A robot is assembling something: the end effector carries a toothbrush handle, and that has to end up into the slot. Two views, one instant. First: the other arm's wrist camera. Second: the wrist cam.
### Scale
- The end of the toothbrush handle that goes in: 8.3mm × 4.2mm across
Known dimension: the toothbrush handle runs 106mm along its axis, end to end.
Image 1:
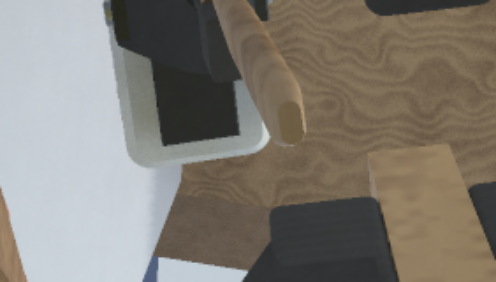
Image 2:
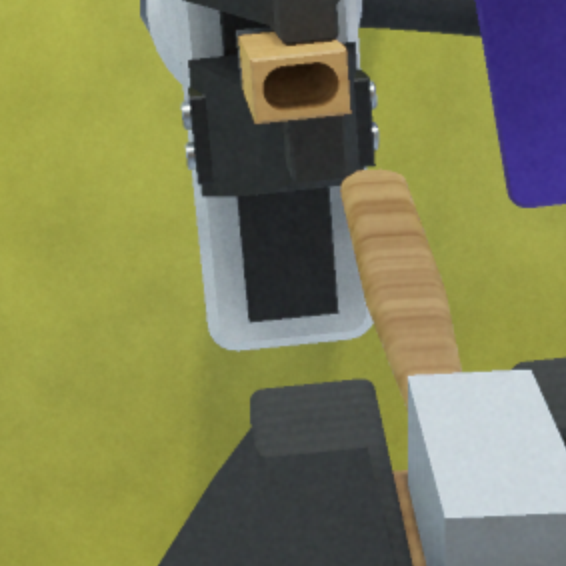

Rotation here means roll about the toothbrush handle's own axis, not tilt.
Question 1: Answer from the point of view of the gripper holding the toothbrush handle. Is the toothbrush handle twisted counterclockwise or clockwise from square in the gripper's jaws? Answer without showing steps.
clockwise
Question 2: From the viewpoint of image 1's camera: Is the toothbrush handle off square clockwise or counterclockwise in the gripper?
counterclockwise
